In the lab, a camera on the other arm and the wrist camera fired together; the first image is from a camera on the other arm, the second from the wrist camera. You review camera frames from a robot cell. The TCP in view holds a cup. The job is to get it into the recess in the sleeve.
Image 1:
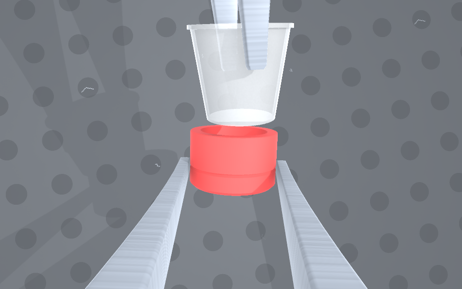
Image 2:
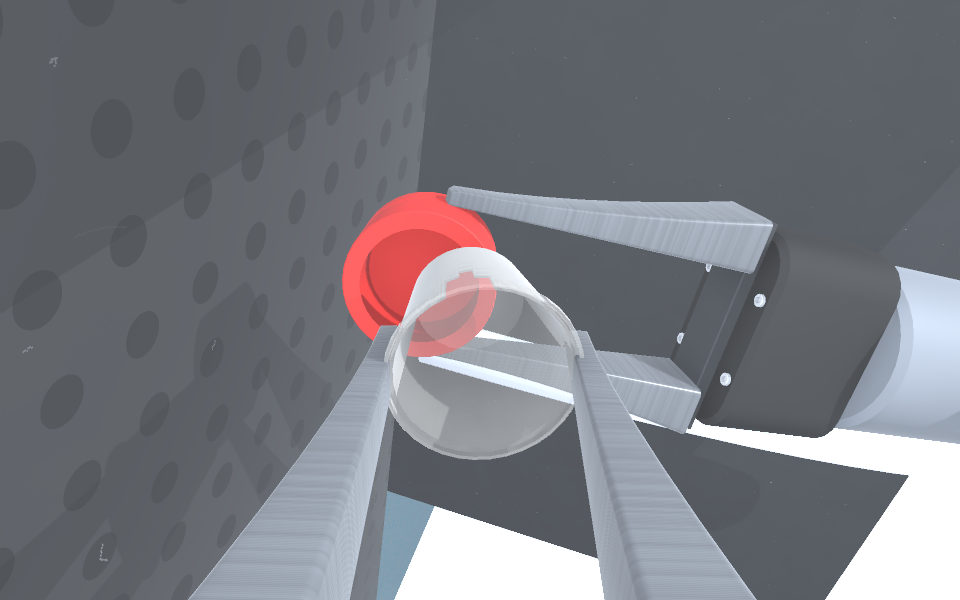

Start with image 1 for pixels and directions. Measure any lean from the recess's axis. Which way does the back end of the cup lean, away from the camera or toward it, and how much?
Toward the camera, 7.9 degrees.

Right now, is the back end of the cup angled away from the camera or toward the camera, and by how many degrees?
Toward the camera, 7.9 degrees

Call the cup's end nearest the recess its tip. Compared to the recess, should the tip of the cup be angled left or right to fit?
Left.

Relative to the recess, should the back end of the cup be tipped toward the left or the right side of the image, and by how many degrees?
Toward the right side, 2.5 degrees

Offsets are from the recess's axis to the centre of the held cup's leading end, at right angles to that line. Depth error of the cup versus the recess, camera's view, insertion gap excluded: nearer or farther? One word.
nearer

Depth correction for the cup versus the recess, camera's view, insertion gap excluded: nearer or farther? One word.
farther

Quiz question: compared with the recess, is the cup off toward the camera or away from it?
Toward it

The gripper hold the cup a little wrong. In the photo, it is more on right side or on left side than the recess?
Right side

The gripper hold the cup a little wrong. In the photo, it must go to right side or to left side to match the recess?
Left side

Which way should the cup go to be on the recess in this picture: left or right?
left
